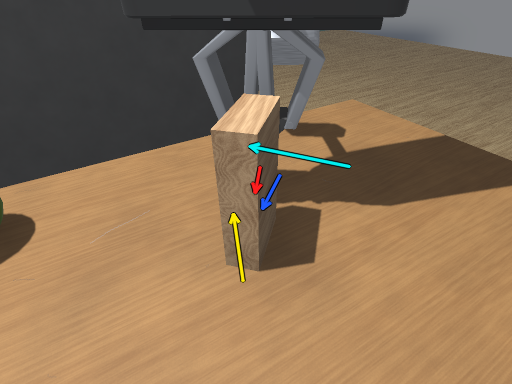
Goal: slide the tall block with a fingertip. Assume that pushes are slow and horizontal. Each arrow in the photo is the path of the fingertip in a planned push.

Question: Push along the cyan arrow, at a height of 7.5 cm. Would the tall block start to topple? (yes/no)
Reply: yes

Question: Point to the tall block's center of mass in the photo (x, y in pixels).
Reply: [251, 185]
